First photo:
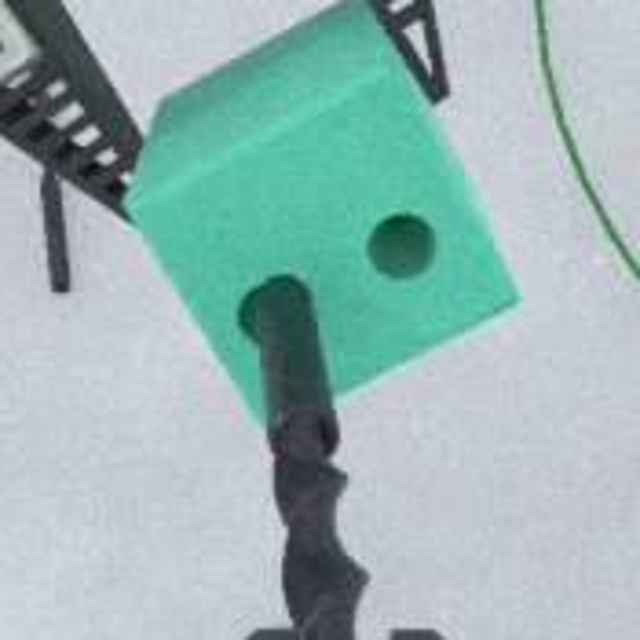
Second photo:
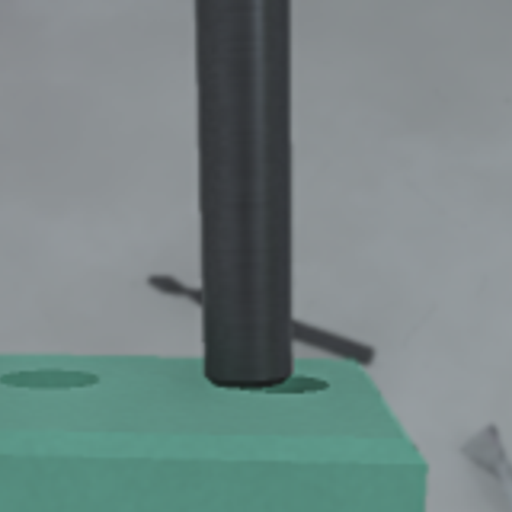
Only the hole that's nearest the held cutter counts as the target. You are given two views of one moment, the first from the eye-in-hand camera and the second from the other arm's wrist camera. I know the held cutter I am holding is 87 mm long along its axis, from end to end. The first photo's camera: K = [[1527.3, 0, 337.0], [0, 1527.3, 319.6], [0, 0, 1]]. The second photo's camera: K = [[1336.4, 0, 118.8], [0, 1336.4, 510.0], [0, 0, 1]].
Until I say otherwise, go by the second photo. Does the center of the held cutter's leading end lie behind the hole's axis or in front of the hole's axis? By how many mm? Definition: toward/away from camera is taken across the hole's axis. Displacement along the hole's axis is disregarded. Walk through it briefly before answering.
The second photo: leading end at (248, 382), hole at (276, 383)
The first photo: leading end at (282, 299), hole at (271, 316)
Let g be the gap along the axis, d the offset away from the second photo's camera, and s the offset to the right in the second photo
s ≈ -2.1 mm
In the second photo it looks 0.0 mm out along the axis: 0.98 g + 0.18 d = 0.0
In the first photo it looks -1.9 mm out along the axis: 0.35 g + 0.83 d + 0.44 s = -1.9
Solving: g = 0.2 mm, d = -1.3 mm
So: in front, 1.3 mm
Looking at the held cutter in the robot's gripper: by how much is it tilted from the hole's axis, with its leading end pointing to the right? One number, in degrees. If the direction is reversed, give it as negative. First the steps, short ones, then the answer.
Leading end at (248, 382)
20 mm back along its center line: (243, 103)
If it were straight, that would be at (258, 102)
The difference has a component of 14.3 px to the left
At about 14.19 px/mm, that's 14.3 / 14.19 = 1.0 mm
Its rear end leans asin(1.0 / 20) = 3° that way, so its leading end points to the right
So: 3
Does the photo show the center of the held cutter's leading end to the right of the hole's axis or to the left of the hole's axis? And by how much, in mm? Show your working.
Leading end at (248, 382), hole at (276, 383)
Gap along the axis ≈ 0.2 mm
Pushed straight in, it lands at (248, 385)
Its miss has a component of 28.0 px to the left
Scale that way ≈ 13.38 px/mm
Offset = 28.0 / 13.38 = 2.1 mm
So: left, 2.1 mm
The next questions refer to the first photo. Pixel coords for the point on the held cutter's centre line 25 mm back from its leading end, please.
(295, 381)
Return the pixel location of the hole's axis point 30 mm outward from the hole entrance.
(269, 423)
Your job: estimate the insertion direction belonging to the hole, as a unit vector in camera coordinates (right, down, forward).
[-0.03, -0.35, 0.94]
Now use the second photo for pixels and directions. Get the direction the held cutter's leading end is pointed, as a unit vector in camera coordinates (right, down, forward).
[0.04, 0.97, 0.25]
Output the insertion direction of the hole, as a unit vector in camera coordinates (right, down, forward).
[-0.01, 0.96, 0.27]
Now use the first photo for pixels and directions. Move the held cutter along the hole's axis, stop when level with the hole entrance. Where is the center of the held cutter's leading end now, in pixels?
(282, 299)
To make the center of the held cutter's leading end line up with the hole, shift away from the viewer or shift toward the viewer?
away
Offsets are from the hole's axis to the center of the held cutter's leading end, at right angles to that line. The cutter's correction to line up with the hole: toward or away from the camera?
Away
